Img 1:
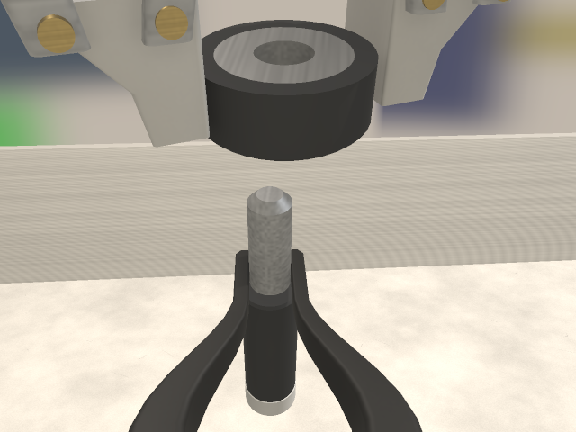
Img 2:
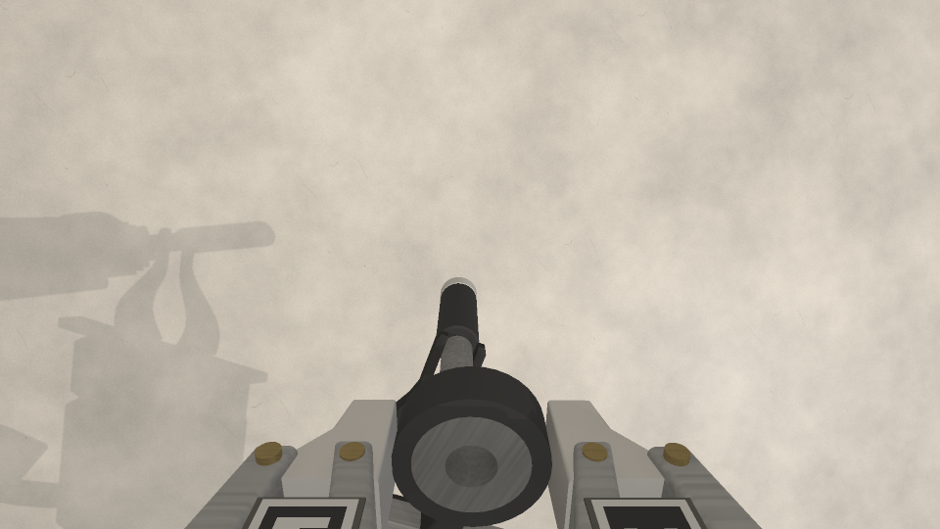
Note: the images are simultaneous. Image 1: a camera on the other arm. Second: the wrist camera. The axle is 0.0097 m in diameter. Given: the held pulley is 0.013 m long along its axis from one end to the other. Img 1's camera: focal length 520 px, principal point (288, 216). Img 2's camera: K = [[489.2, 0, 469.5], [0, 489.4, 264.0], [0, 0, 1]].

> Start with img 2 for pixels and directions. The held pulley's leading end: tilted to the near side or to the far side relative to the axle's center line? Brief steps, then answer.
If it were straight, the held pulley would be seen about 37° from end-on
It's seen about 39° from end-on
Its back end leans 39 - 37 = 2° to the far side, so its leading end points to the near side
Final answer: Near side
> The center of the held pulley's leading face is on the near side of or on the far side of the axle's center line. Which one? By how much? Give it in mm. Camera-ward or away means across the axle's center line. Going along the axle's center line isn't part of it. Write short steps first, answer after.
Img 2: leading end at (472, 426), axle at (455, 395)
Img 1: leading end at (284, 115), axle at (269, 193)
Let g be the gap along the axis, d the offset away from img 2's camera, and s the offset to the right in img 2
s ≈ 4.1 mm
In img 2 it looks 6.8 mm out along the axis: 0.56 g + 0.83 d - 0.02 s = 6.8
In img 1 it looks 15.3 mm out along the axis: 0.82 g - 0.54 d + 0.21 s = 15.3
Solving: g = 16.0 mm, d = -2.5 mm
Final answer: Near side, 2.5 mm
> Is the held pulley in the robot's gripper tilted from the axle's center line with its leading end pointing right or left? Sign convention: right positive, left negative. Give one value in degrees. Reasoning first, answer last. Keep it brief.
Leading end at (472, 426)
10 mm back along its center line: (471, 457)
If it were straight, that would be at (472, 456)
The difference has a component of 1.2 px left
At about 4.66 px/mm, that's 1.2 / 4.66 = 0.3 mm
Its back end leans asin(0.3 / 10) = 2° that way, so its leading end points right
Final answer: 2
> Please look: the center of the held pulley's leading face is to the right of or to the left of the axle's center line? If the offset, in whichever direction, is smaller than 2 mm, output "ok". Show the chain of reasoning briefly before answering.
Leading end at (472, 426), axle at (455, 395)
Gap along the axis ≈ 16.1 mm
Pushed straight on, it lands at (471, 387)
Its miss has a component of 15.3 px right
Scale that way ≈ 3.77 px/mm
Offset = 15.3 / 3.77 = 4.1 mm
Final answer: Right
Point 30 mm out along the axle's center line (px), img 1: (269, 52)
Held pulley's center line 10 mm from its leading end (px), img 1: (284, 66)
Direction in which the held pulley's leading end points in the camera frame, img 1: [-0.01, 0.77, 0.64]
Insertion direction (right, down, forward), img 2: [-0.01, -0.33, 0.95]
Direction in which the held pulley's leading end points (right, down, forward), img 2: [0.01, -0.35, 0.94]
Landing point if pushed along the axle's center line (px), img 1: (283, 183)
